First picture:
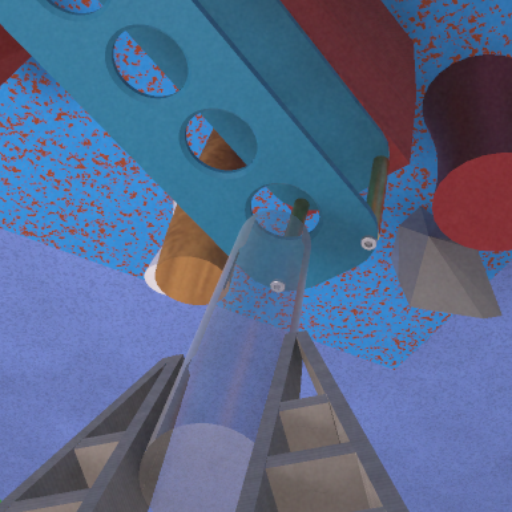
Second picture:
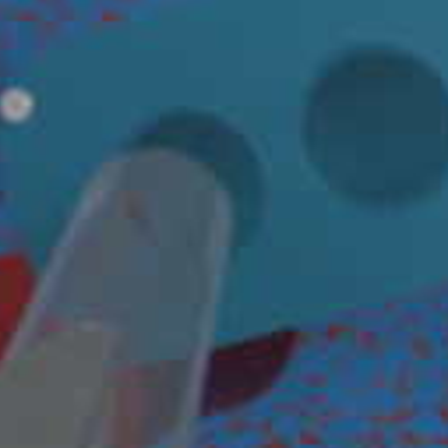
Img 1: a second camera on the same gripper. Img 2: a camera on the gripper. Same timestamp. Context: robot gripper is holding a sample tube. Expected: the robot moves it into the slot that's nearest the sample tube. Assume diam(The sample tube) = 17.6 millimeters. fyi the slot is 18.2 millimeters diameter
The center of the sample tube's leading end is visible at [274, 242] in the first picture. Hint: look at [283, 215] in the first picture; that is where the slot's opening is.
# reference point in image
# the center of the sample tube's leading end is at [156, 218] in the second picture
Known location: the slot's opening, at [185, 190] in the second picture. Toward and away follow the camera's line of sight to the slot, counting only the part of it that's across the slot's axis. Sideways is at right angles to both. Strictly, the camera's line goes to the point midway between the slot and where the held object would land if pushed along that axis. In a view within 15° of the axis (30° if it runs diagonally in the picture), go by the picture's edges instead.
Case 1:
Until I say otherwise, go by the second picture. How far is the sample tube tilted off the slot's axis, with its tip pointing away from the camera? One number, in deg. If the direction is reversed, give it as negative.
10
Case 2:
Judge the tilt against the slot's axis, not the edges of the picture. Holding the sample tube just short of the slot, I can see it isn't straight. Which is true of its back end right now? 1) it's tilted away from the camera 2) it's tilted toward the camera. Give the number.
2
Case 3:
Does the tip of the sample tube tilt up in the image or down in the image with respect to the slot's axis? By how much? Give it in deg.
Up, 17 degrees
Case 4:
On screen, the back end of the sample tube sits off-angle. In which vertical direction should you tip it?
Up
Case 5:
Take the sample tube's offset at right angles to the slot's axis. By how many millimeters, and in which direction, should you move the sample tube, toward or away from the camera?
1 mm away from the camera
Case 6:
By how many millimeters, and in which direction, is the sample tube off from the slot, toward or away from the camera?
1 mm toward the camera
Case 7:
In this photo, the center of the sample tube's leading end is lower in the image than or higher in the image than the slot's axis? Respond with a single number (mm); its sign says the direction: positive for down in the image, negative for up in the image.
2
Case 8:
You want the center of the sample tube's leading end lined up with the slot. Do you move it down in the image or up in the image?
Up
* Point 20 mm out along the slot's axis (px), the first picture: [266, 267]
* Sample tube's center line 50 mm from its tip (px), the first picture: [243, 352]
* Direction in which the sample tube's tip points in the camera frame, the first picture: [0.03, -0.28, 0.96]
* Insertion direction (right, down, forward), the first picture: [0.14, -0.56, 0.82]
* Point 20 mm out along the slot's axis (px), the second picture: [117, 218]
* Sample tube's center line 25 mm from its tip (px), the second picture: [125, 312]
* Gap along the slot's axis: 13 mm
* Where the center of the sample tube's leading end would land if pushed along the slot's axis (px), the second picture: [198, 199]
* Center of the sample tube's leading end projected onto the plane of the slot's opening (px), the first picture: [285, 209]
